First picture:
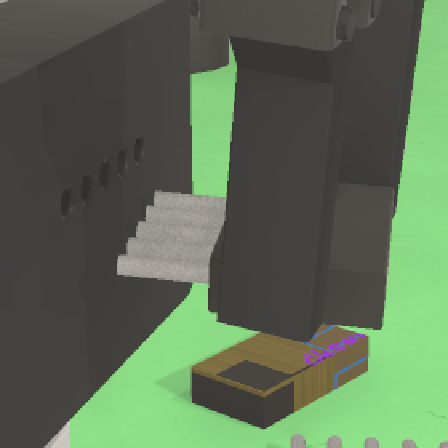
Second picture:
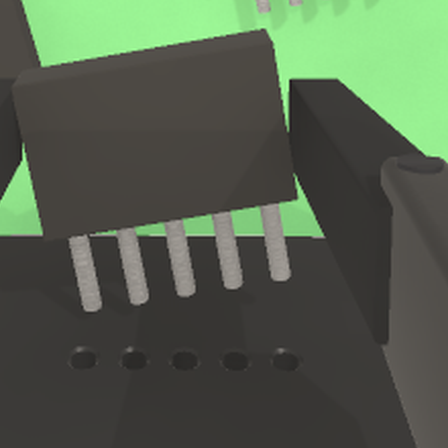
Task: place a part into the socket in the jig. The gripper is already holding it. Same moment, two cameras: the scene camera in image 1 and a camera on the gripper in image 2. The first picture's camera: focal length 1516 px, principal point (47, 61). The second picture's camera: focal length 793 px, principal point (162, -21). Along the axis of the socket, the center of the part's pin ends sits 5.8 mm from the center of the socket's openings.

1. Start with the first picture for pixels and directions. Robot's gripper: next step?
Swing the part's rear end 10° toward the viewer, pivoting on its leading end. Move the part 8.7 mm toward the top of the picture and 2.6 mm toward the viewer. Then slide it straight in.
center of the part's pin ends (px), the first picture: (138, 230)
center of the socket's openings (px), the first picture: (105, 174)
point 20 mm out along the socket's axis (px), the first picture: (218, 185)
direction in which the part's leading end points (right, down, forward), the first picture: [-0.97, -0.06, 0.24]
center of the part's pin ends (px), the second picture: (186, 291)
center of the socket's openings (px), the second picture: (184, 358)
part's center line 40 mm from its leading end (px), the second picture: (143, 63)
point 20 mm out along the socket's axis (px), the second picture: (185, 243)
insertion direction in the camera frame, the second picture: [0.00, 0.98, 0.21]
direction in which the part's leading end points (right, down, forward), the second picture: [0.18, 0.97, 0.16]
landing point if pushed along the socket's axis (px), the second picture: (186, 321)
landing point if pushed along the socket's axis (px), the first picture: (106, 226)
